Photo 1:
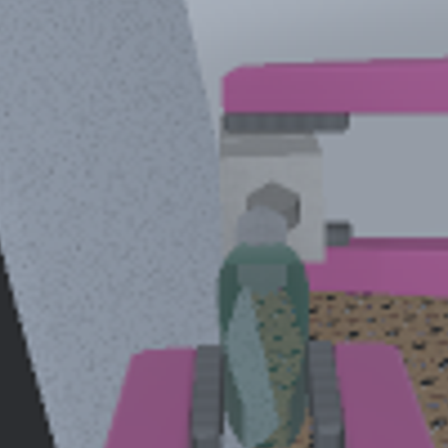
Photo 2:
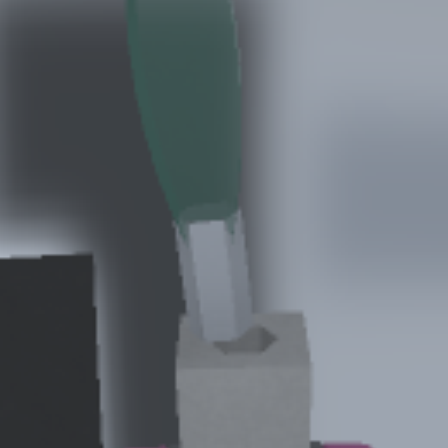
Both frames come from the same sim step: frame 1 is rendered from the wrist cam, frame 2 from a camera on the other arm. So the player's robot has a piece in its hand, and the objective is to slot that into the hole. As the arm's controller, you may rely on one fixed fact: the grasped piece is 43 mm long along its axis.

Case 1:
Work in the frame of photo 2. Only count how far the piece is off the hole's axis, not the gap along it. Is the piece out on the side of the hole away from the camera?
Yes
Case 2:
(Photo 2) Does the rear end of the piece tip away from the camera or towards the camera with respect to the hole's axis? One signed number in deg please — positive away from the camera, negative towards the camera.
1
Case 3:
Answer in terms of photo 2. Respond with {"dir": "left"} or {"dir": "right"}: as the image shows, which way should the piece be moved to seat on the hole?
{"dir": "right"}
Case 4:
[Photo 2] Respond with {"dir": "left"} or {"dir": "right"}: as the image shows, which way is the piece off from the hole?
{"dir": "left"}
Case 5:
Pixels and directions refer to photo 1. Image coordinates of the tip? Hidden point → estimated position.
(261, 229)
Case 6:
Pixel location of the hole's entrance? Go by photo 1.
(272, 210)
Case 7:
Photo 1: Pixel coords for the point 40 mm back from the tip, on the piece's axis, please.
(266, 409)
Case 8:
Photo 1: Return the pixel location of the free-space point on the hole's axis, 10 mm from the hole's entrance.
(276, 235)
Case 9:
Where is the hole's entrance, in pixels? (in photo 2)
(242, 339)
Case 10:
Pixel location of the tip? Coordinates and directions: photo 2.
(221, 329)
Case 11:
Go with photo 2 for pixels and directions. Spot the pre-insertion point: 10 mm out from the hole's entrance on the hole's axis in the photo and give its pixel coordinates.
(240, 236)
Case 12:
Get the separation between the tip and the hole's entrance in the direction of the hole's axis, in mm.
0.4 mm
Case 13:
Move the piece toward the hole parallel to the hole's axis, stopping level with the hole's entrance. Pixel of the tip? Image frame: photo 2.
(221, 333)
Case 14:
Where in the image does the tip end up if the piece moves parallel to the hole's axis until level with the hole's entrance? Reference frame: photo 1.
(261, 228)
